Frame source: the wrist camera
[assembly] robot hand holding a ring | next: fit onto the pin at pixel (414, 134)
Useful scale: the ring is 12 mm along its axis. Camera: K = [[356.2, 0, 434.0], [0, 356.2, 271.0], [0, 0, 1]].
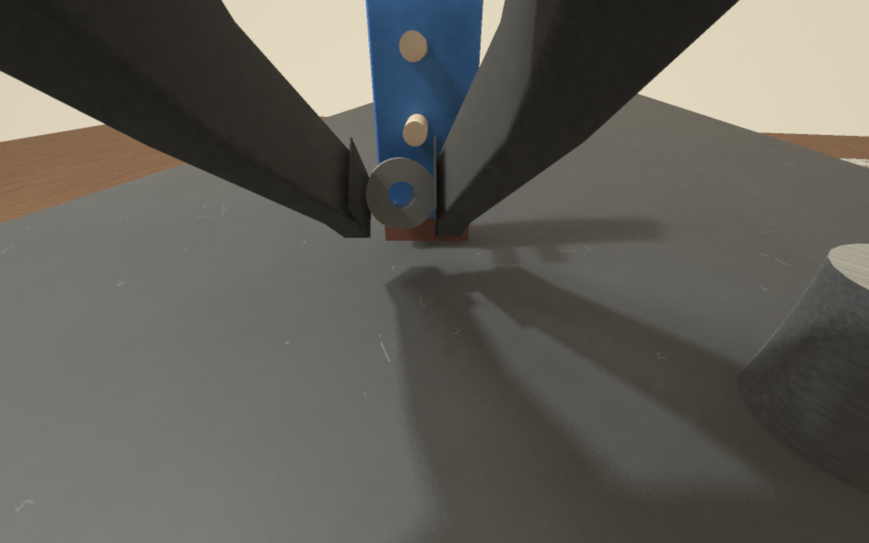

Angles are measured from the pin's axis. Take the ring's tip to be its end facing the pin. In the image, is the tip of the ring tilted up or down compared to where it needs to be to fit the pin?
down
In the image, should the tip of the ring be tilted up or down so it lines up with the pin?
up
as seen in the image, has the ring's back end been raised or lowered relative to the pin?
it's been raised.
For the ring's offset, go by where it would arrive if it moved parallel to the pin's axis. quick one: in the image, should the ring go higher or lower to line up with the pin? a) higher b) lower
a
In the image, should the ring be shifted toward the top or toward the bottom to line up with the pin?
Toward the top
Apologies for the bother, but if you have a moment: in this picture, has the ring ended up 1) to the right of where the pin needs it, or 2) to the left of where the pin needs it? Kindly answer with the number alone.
2
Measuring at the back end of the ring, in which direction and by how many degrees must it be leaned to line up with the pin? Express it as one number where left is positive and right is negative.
+9°
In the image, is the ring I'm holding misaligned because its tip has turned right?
No
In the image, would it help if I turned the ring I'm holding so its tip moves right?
Yes
